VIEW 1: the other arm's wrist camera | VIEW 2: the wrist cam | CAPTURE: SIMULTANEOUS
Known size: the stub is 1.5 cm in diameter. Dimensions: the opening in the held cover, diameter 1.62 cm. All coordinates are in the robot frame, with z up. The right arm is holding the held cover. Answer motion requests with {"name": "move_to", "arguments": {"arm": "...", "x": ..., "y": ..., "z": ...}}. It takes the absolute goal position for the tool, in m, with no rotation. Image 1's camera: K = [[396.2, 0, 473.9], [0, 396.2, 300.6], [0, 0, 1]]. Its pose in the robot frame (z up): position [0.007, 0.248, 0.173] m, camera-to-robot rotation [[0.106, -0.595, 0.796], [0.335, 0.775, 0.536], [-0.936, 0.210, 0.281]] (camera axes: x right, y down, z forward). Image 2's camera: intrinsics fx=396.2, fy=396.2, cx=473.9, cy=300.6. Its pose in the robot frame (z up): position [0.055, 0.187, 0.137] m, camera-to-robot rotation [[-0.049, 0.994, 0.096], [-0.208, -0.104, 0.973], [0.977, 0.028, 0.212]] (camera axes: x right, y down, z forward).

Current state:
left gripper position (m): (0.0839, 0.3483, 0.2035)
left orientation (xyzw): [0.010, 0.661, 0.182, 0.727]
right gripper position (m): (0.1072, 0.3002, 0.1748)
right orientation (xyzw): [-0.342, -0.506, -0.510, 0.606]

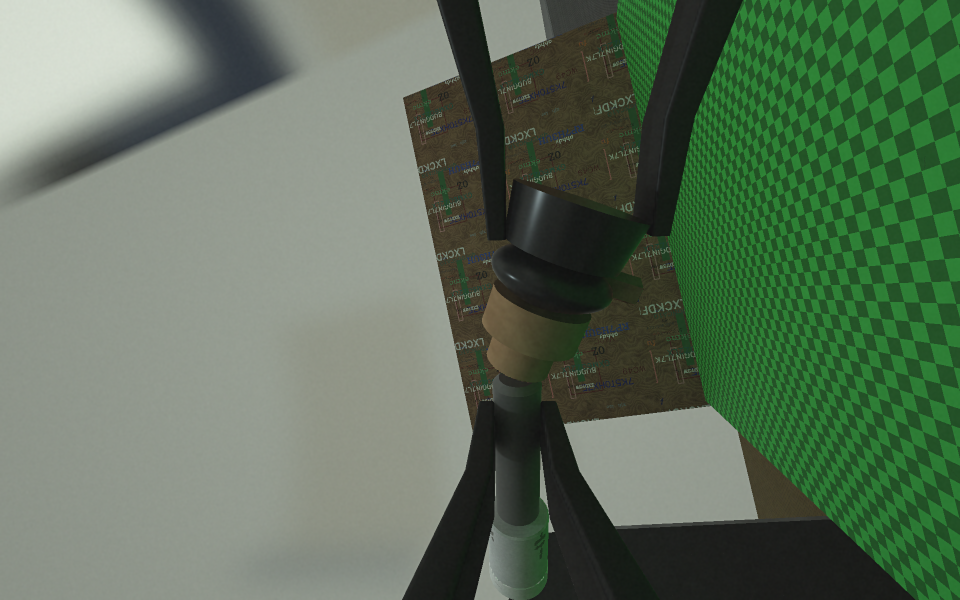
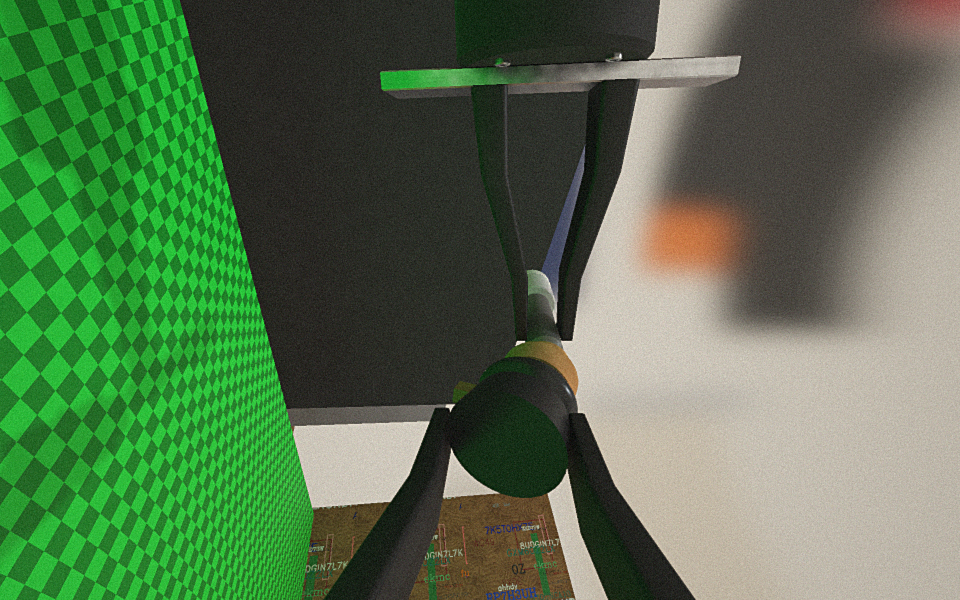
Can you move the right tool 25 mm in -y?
{"name": "move_to", "arguments": {"arm": "right", "x": 0.1072, "y": 0.2752, "z": 0.1748}}
